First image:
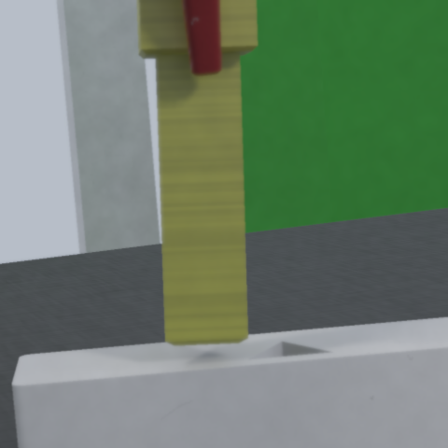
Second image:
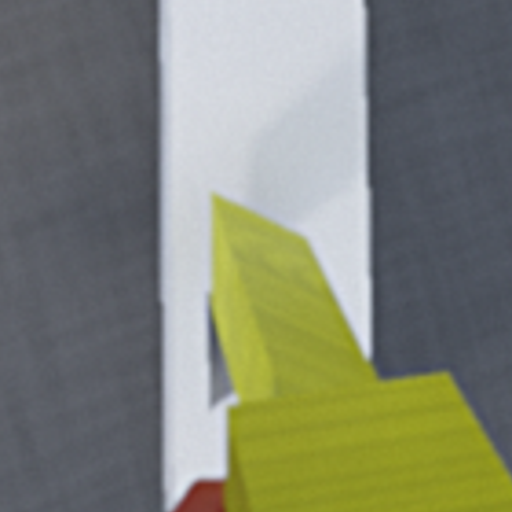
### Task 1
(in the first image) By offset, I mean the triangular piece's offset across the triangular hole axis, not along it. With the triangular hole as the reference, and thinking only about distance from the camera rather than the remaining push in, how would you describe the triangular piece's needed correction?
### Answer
Further from the camera
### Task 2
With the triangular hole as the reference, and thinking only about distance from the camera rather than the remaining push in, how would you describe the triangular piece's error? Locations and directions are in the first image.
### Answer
Closer to the camera than the target
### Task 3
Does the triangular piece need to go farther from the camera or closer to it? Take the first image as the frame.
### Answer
Farther from the camera, by 1.4 mm.
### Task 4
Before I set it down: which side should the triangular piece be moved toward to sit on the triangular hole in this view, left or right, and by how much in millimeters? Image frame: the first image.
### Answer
Right, 17.8 millimeters
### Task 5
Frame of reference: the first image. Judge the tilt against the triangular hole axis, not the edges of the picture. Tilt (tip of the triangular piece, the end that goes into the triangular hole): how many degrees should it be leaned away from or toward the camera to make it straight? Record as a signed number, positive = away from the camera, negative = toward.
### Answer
3°
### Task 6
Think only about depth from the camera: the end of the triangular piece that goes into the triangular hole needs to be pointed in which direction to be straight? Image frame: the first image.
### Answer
Away from the camera
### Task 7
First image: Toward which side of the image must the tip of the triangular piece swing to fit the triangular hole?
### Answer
Right
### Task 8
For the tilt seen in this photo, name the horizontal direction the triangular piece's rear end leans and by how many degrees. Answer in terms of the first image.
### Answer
Right, 3°
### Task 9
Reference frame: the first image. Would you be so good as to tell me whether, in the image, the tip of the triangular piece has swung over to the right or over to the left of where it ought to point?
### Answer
It has swung 3° over to the left.
